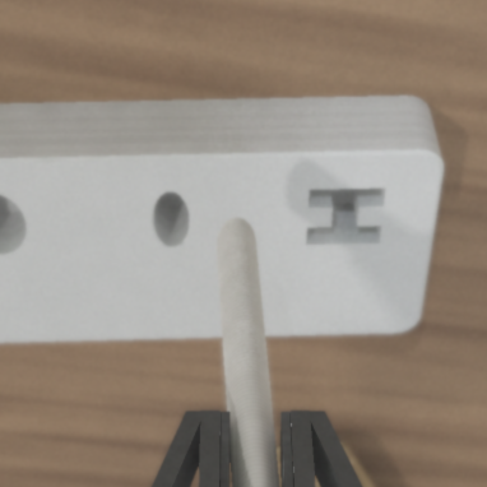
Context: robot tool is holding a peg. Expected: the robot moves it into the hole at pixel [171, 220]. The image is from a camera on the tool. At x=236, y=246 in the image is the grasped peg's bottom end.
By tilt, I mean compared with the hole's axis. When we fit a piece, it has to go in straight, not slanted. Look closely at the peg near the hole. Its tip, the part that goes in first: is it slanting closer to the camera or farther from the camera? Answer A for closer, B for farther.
A
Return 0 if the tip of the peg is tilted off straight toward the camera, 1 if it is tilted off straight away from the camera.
0
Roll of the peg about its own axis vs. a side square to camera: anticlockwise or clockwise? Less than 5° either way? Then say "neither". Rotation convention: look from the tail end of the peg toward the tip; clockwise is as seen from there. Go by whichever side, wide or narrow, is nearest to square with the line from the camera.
neither
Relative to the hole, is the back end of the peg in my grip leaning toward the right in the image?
Yes
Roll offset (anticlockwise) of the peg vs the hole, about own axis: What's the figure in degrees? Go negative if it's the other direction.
0.0
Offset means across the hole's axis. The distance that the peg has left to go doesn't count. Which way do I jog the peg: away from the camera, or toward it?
away
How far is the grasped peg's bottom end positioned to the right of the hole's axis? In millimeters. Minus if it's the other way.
8.0
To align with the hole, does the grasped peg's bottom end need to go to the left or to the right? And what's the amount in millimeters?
Left, 8.0 mm
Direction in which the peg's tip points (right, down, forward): [-0.06, -0.73, 0.68]
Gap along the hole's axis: 18.7 mm
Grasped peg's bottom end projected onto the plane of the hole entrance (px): x=231, y=144
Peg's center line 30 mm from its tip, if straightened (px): x=247, y=461
